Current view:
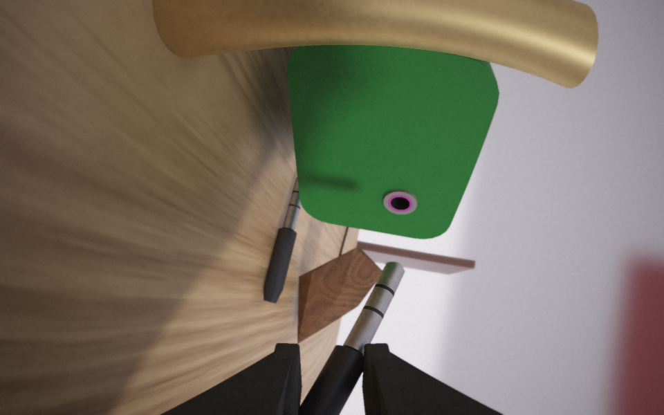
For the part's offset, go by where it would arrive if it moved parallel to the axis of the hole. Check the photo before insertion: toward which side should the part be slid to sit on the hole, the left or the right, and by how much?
The left, 1 mm

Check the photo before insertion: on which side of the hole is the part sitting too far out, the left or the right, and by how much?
The right, 1 mm

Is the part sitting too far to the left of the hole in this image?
No

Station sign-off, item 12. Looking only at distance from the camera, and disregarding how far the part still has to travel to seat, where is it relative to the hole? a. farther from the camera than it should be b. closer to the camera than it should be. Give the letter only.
b

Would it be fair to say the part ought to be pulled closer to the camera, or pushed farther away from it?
pushed

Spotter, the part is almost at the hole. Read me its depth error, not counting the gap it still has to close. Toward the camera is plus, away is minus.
+4 mm

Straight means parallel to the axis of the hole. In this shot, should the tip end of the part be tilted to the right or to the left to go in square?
It should be tilted to the left.

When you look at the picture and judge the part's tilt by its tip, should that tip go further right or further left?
The tip should go further left.

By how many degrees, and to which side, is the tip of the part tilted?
15.3° to the right
